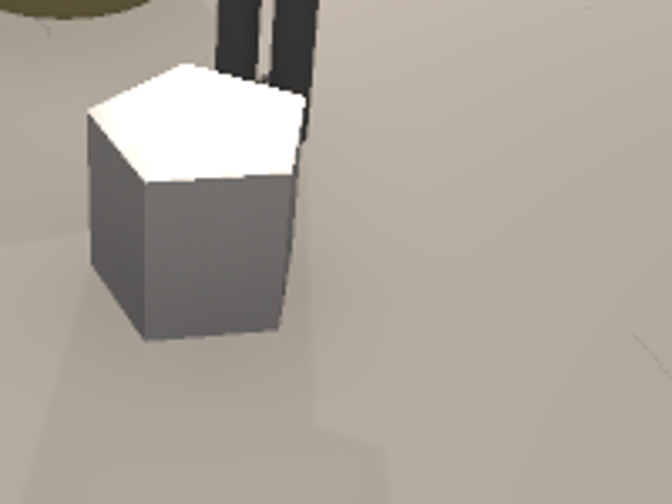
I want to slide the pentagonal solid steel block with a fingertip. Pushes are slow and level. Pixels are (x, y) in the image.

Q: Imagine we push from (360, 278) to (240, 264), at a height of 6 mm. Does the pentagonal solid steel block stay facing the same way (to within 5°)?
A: Yes.

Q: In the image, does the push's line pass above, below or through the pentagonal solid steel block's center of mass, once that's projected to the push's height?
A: Through it

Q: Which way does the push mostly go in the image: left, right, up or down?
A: left
